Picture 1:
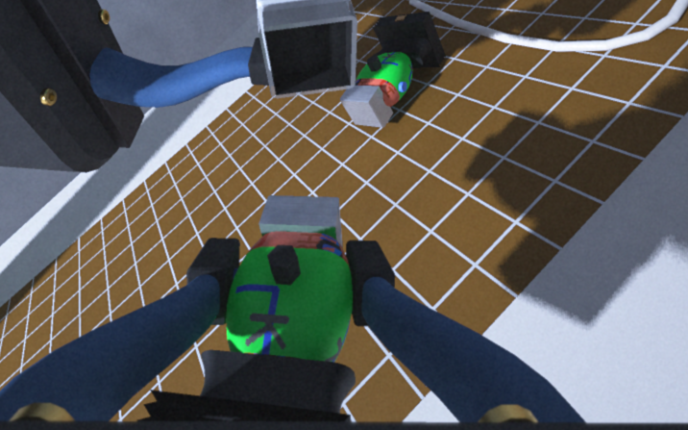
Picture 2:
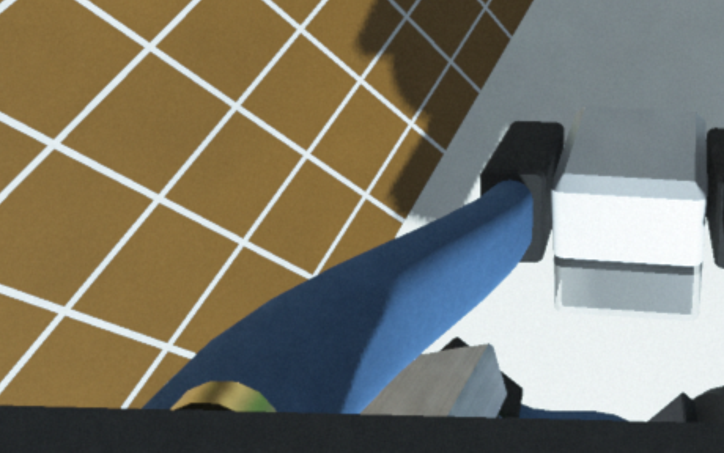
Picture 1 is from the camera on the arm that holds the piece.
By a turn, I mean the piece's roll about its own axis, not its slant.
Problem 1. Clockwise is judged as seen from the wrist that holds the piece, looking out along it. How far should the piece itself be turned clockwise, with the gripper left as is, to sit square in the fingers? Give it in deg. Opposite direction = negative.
8

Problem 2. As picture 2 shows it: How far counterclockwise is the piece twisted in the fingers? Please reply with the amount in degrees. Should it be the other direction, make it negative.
-8

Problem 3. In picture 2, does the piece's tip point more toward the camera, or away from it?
toward
